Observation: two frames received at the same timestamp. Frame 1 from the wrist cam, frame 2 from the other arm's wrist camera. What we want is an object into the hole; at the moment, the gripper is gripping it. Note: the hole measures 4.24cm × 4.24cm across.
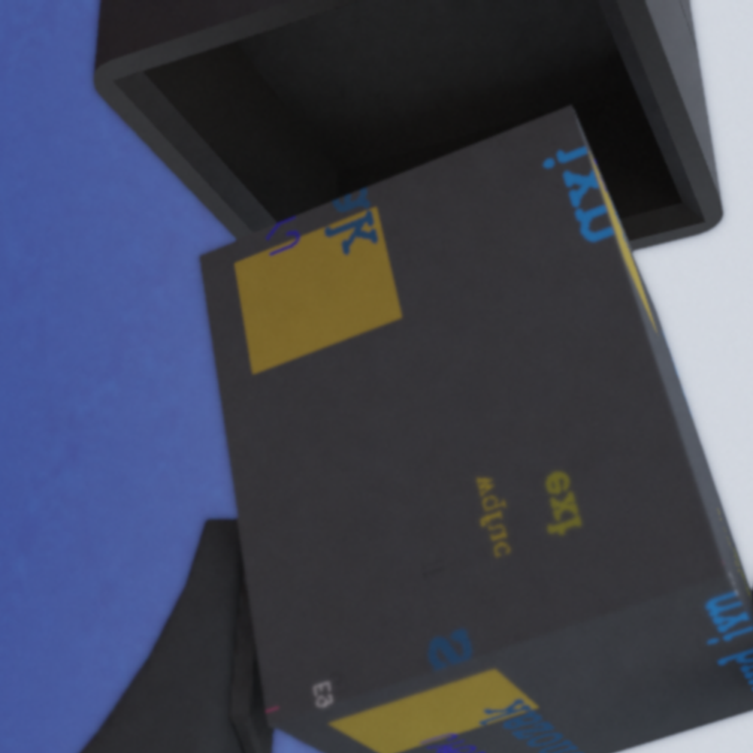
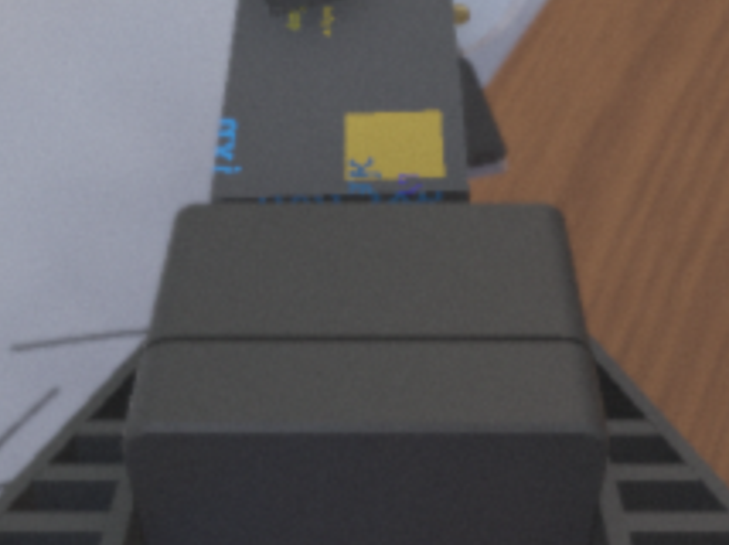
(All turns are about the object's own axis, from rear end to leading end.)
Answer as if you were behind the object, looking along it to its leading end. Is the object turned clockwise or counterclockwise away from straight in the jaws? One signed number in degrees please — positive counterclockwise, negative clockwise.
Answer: 19
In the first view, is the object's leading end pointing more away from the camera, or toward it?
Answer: Away
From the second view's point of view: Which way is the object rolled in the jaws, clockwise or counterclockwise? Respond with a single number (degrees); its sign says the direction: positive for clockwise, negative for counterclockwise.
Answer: 19
